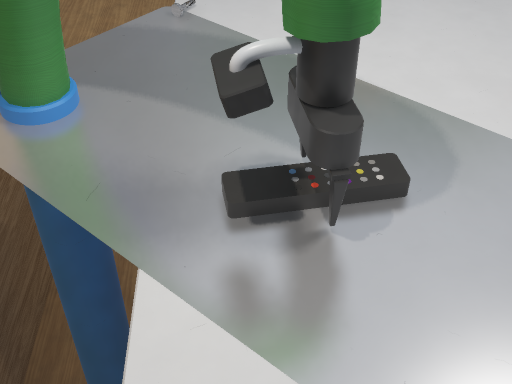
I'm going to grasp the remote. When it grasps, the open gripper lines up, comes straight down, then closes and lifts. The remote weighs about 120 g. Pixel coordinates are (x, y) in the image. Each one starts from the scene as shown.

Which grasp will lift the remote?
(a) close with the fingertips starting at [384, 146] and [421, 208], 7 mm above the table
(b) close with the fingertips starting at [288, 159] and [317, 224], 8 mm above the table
(b)

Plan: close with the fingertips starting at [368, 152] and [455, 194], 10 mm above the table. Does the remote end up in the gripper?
No.

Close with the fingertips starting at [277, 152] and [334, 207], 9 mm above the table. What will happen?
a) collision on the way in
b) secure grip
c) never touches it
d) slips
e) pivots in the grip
b

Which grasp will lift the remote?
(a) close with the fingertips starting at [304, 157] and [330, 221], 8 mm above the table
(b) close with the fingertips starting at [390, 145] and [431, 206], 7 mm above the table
(a)

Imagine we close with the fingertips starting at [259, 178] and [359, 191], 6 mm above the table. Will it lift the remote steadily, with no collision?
No.

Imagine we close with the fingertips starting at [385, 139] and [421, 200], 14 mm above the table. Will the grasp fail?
Yes.

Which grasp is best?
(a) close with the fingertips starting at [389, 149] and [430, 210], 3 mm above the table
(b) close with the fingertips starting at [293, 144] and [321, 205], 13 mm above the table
(b)
